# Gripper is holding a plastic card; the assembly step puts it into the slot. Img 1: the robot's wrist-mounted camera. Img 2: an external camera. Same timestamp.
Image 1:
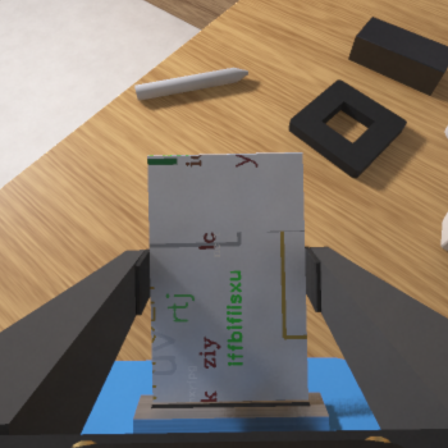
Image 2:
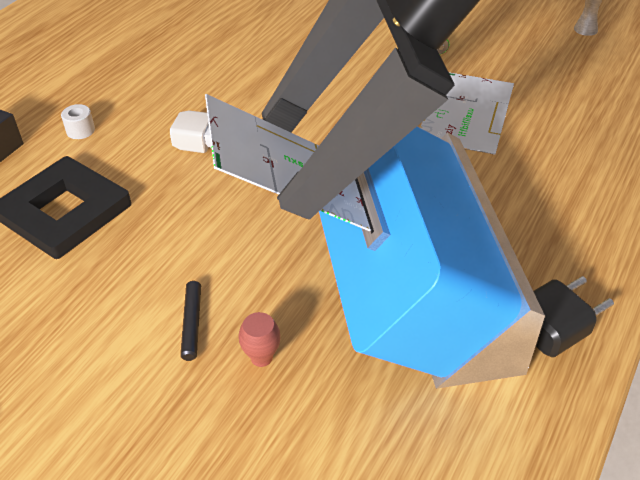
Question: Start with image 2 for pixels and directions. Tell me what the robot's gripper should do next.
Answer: It's lined up and straight, so push it straight in.
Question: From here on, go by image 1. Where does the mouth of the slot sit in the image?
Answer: [230, 405]
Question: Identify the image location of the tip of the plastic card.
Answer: [230, 400]
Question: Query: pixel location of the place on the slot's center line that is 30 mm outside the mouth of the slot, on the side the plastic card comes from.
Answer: [228, 319]
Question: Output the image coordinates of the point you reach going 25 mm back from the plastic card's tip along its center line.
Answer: [228, 329]
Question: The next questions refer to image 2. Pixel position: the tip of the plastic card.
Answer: [358, 193]
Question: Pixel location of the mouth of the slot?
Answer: [361, 194]
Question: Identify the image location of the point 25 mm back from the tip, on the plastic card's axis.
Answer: [318, 176]
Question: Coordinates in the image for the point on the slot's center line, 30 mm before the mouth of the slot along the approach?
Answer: [313, 173]
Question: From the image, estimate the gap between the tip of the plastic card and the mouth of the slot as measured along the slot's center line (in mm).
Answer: 2
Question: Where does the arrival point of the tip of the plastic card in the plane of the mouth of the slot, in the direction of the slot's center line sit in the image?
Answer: [361, 194]
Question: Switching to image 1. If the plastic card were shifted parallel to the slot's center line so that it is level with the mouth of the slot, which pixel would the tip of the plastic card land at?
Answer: [230, 405]
